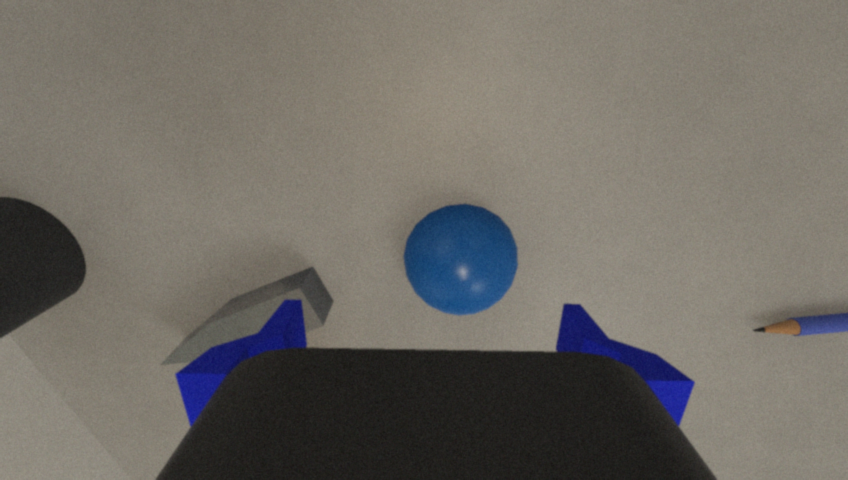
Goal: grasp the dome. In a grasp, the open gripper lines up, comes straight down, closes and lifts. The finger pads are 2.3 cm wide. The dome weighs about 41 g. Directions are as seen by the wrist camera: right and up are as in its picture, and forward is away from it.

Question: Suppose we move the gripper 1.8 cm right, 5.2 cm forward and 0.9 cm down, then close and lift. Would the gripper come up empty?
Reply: Yes

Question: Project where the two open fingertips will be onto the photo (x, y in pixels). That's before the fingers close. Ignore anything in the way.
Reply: (366, 318) and (559, 321)
